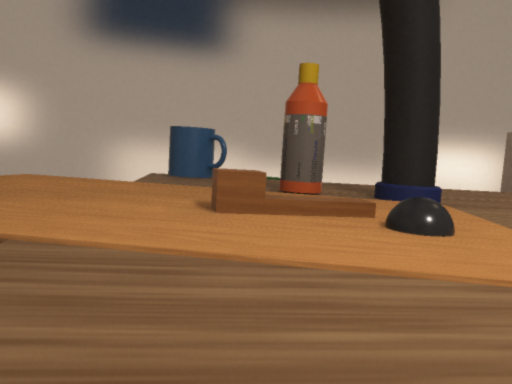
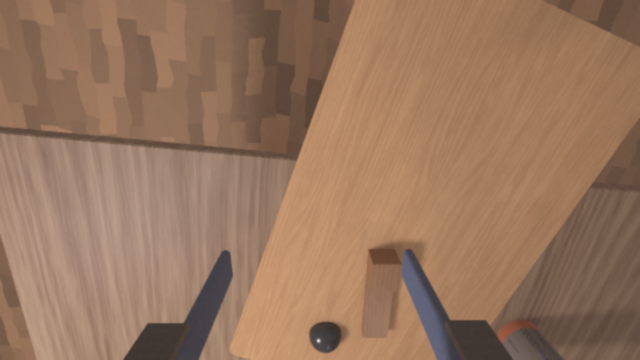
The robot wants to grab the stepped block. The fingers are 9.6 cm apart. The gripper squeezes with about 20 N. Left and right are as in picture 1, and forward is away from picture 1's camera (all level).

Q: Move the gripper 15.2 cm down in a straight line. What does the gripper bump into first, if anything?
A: Nothing
